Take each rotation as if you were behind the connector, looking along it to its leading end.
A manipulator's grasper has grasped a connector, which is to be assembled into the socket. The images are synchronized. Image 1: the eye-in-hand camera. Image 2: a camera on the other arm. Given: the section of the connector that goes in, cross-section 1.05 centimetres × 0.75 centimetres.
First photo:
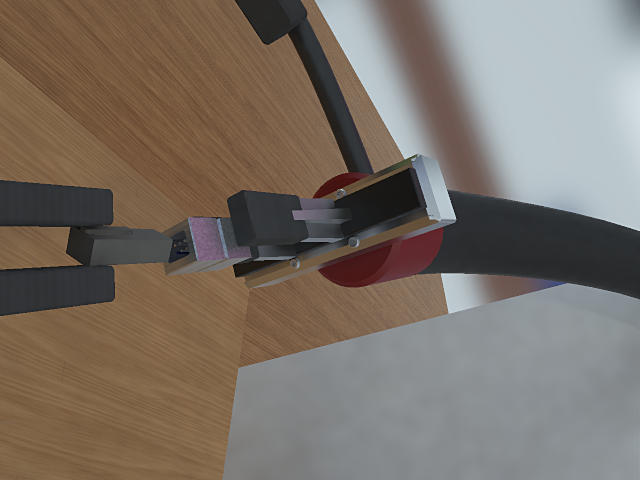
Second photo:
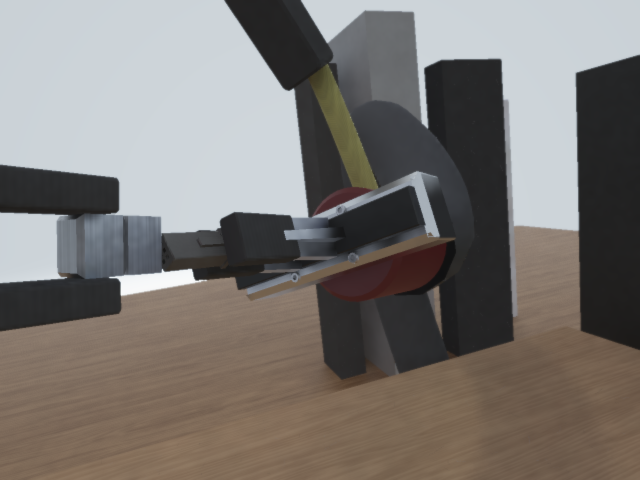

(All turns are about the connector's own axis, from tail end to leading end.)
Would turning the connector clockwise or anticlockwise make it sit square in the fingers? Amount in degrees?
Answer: Anticlockwise, 20°
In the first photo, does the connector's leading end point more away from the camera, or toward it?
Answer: Away
